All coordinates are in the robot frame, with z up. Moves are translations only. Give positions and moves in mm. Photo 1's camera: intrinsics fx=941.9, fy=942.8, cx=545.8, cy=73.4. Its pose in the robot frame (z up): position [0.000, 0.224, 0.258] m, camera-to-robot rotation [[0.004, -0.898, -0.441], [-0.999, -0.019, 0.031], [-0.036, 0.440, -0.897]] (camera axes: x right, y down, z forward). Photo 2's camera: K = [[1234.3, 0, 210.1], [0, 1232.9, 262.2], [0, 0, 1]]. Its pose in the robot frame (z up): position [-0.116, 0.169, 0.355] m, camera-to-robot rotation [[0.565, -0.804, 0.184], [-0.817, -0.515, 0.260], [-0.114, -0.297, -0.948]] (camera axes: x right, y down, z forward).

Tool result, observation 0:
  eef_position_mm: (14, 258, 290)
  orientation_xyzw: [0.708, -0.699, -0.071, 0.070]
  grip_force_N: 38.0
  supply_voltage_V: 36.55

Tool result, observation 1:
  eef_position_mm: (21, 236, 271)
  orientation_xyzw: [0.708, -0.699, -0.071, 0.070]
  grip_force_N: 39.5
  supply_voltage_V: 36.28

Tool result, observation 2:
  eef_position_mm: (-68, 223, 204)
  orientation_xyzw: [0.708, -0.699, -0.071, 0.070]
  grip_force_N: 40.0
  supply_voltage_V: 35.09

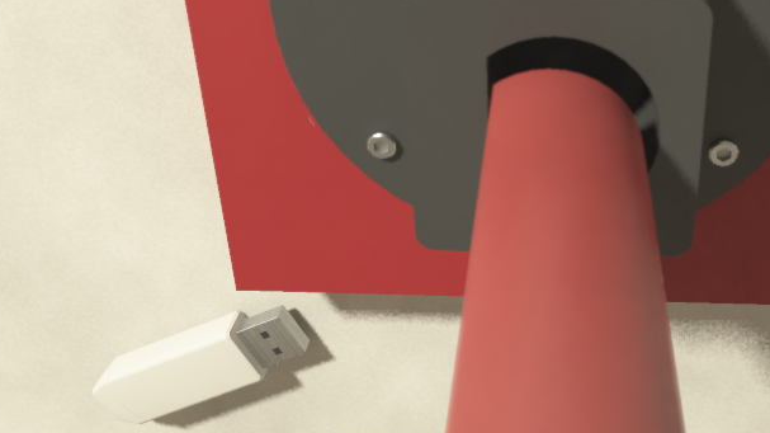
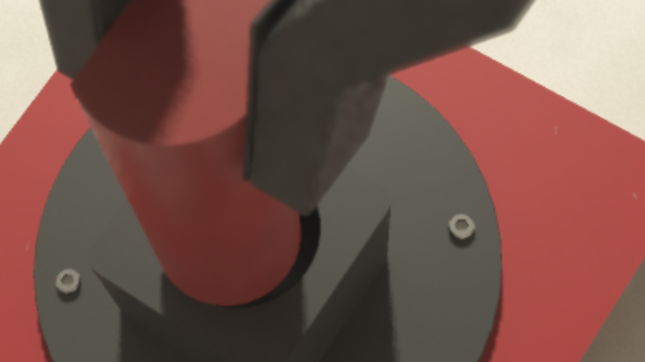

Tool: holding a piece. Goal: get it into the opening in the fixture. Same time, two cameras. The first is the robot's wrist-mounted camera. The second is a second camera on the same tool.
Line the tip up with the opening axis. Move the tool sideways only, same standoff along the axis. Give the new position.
(-66, 222, 204)
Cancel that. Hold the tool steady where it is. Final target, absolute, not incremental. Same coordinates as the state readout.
(-68, 223, 204)
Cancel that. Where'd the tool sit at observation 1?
(21, 236, 271)
